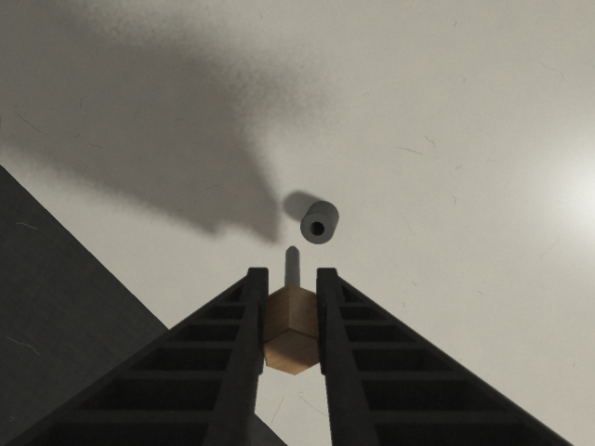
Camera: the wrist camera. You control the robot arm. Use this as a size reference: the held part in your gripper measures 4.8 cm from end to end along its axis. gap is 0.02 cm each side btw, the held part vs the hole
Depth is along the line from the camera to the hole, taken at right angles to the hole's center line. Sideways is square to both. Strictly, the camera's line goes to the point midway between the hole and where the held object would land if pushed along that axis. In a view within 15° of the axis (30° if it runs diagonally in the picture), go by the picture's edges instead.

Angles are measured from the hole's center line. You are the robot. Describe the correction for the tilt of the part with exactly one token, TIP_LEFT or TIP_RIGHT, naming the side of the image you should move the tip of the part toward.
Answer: TIP_RIGHT

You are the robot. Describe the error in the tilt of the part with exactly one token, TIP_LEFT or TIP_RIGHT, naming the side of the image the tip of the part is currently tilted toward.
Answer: TIP_LEFT

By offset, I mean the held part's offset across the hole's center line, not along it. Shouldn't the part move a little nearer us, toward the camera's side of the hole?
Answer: Yes

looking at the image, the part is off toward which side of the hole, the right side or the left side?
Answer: the left side

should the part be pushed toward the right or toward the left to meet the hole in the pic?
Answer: toward the right

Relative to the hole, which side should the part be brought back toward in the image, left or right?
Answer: Right

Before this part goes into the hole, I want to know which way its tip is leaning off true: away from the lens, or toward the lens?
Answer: Toward the lens

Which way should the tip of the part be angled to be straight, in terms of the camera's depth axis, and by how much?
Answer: Away from the camera, 3°

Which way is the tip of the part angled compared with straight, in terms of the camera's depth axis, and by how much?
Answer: Toward the camera, 3°
